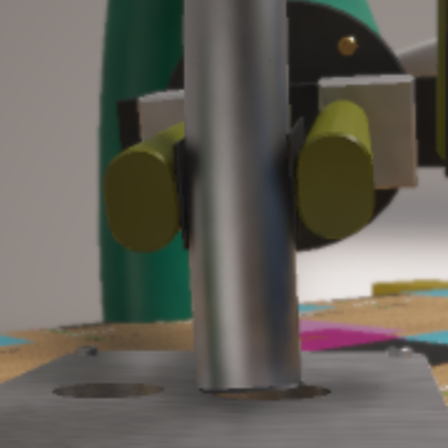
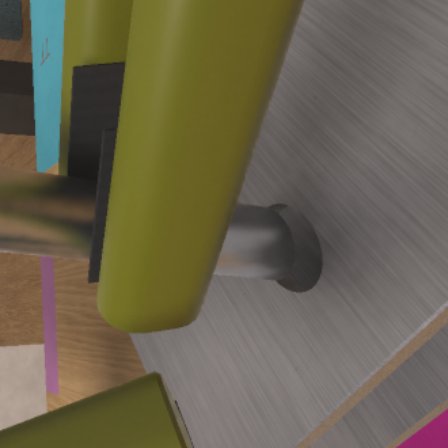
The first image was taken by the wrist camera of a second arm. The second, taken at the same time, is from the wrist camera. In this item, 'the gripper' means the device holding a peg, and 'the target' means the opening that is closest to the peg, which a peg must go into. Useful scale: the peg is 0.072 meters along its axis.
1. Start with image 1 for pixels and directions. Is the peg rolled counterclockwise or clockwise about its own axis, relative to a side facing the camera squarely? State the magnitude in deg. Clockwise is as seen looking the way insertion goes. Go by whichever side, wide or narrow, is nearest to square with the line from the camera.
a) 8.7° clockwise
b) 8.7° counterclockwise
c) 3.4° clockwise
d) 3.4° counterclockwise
a
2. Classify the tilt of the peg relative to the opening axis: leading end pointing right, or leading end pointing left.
right
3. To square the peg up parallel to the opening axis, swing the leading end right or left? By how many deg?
3.0° left
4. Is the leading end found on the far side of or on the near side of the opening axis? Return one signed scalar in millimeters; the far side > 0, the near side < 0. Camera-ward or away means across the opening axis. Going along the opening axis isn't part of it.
-1.4
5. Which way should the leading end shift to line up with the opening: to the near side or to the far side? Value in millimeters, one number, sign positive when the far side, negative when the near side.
1.4
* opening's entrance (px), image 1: (271, 391)
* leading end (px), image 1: (250, 389)
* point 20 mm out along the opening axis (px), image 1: (269, 267)
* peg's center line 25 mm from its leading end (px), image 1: (241, 232)
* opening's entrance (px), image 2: (286, 247)
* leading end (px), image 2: (270, 243)
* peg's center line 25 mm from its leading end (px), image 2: (158, 228)
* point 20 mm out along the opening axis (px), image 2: (195, 247)
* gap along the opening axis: 0.7 mm
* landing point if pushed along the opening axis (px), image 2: (273, 243)
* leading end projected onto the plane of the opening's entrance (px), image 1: (250, 393)
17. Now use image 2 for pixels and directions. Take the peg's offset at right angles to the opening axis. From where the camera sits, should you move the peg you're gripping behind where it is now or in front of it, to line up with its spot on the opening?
In front
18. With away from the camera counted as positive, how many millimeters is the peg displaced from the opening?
3.5 mm
